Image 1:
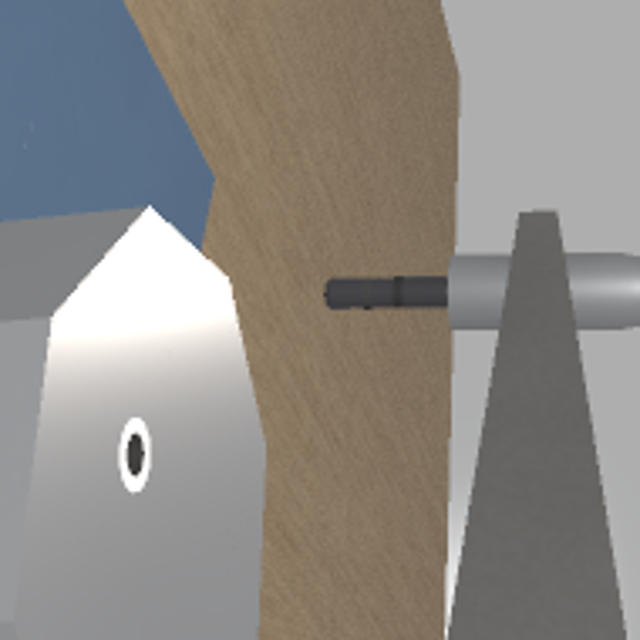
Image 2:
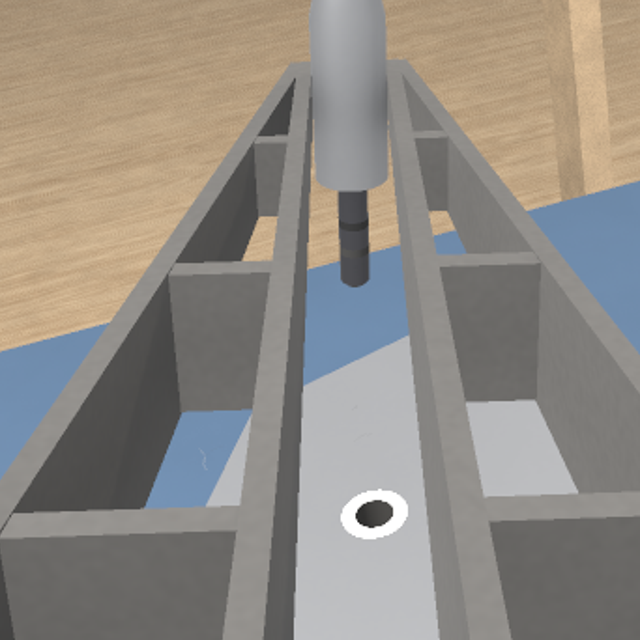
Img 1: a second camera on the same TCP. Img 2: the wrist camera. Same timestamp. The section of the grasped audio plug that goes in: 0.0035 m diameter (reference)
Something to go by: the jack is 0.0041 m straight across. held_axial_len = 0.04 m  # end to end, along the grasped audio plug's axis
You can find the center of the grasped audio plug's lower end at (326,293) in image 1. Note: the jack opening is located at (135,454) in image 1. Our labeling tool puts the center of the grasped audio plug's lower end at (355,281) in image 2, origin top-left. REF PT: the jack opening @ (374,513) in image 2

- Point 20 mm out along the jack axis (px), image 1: (335,437)
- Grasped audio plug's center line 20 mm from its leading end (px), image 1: (504,291)
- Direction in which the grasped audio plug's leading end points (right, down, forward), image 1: [-1.00, 0.01, 0.01]
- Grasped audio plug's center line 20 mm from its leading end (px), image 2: (350,127)
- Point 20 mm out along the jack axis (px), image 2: (346,355)
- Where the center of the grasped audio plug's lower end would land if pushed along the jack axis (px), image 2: (373,389)
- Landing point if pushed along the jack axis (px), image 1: (192,306)
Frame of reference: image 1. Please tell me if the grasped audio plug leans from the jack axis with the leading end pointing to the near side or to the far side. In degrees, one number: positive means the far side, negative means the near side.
-5.0
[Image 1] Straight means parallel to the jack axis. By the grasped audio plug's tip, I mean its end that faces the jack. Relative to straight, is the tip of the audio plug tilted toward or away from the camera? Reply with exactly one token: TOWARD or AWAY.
TOWARD
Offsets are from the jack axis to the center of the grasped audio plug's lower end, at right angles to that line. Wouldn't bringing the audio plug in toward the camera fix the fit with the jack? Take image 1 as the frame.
Yes
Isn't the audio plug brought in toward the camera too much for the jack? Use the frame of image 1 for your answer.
No
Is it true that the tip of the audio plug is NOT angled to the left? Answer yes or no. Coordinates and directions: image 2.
no
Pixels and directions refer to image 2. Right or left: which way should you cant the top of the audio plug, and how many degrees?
Left, 6.9 degrees
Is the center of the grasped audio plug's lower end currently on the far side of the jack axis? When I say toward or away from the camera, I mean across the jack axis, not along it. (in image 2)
Yes
